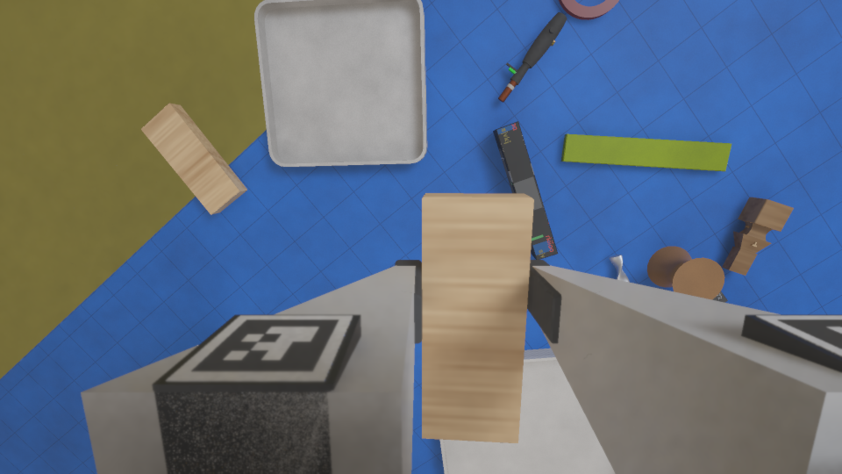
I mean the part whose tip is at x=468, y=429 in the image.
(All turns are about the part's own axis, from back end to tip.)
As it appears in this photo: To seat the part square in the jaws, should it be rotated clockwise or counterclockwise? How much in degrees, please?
4.2° counterclockwise
